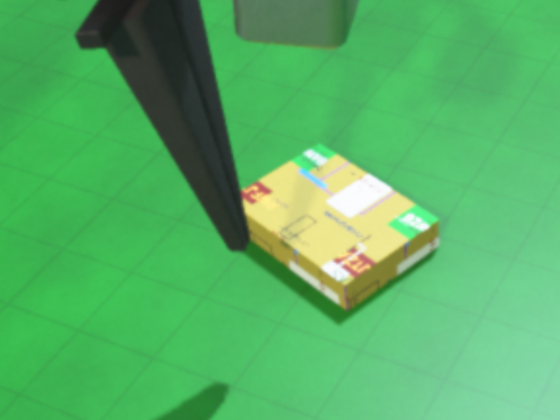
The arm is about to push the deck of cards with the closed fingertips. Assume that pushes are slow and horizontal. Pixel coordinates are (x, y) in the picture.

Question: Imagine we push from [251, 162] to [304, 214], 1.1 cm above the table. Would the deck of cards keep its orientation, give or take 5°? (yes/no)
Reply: no
